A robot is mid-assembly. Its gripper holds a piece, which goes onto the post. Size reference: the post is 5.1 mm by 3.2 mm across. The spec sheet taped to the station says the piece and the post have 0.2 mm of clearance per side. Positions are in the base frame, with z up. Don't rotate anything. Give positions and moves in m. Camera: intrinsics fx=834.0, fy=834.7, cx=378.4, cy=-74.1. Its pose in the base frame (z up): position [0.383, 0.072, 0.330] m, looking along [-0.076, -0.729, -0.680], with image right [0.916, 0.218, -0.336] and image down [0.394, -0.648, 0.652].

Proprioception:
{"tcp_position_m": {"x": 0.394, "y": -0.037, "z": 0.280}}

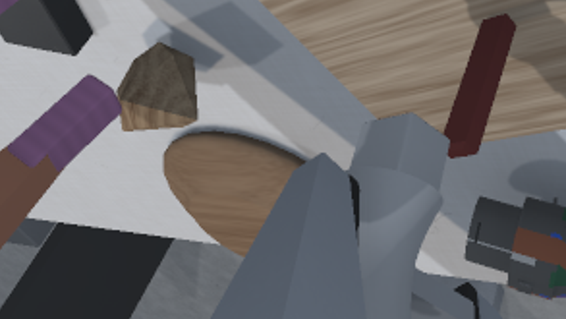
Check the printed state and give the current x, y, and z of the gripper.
{"x": 0.394, "y": -0.037, "z": 0.280}
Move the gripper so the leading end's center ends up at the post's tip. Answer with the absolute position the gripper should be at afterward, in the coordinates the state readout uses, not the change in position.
{"x": 0.403, "y": -0.043, "z": 0.276}
